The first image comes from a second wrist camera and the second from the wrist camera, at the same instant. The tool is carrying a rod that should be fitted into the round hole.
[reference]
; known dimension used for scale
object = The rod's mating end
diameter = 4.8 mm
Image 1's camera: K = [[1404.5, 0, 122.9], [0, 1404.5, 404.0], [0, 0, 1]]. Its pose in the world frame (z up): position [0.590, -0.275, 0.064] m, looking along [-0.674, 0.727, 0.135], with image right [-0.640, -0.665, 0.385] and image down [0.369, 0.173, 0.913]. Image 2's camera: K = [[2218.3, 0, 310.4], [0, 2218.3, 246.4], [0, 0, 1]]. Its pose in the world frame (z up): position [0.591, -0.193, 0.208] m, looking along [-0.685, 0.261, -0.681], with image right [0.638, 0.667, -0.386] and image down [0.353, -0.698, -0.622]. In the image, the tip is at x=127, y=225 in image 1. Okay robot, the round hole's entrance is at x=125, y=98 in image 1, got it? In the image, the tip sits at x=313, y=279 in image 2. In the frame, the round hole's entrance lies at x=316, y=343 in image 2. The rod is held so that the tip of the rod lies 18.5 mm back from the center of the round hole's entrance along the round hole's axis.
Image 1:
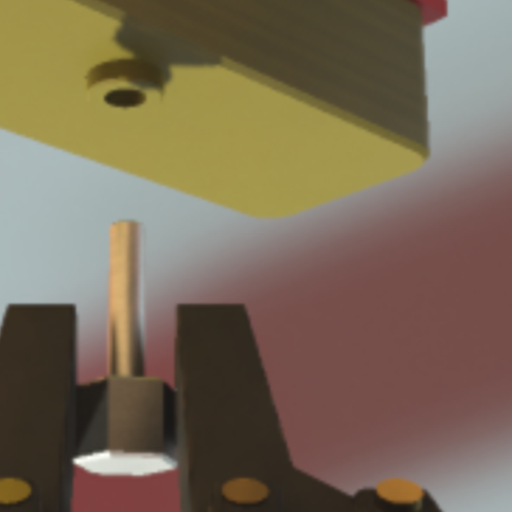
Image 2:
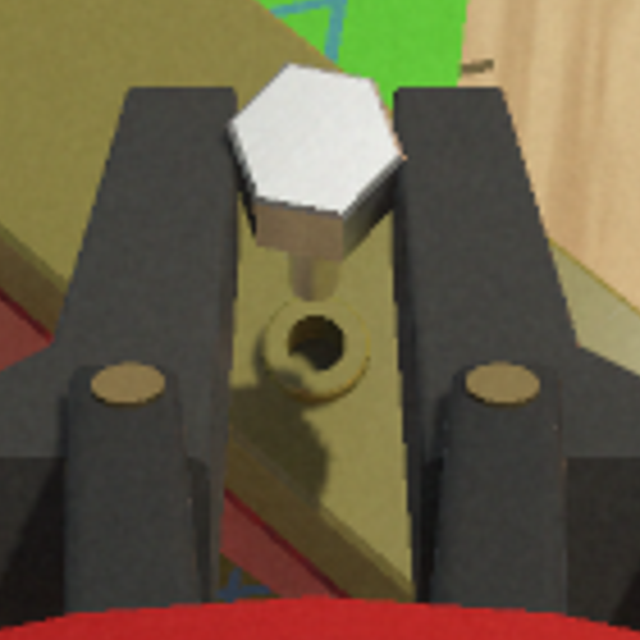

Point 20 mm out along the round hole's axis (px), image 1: x=125, y=235
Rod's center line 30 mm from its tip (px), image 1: x=126, y=443
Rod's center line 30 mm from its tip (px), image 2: x=315, y=153
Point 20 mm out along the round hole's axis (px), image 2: x=316, y=275
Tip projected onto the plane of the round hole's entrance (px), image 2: x=313, y=341
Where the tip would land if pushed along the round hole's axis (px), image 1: x=127, y=98
